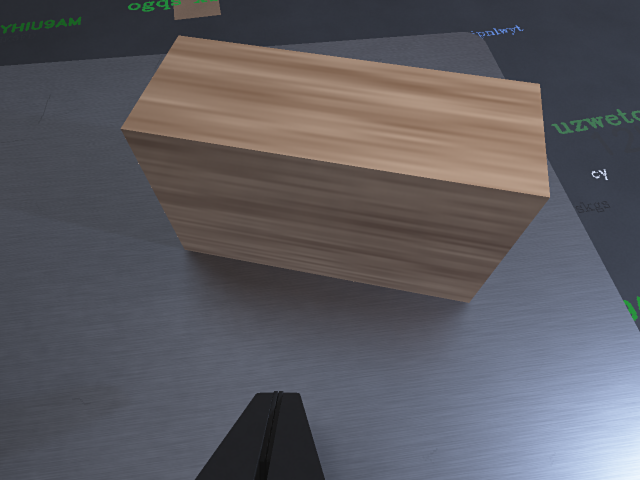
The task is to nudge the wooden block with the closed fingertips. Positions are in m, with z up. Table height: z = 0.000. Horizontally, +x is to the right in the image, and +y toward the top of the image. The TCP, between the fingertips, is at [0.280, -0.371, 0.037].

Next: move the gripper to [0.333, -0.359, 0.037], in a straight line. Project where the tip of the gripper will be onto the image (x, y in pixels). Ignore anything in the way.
[476, 355]

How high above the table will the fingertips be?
0.037 m

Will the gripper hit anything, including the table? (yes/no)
no

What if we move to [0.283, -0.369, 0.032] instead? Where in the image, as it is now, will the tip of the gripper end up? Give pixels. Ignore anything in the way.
[290, 398]
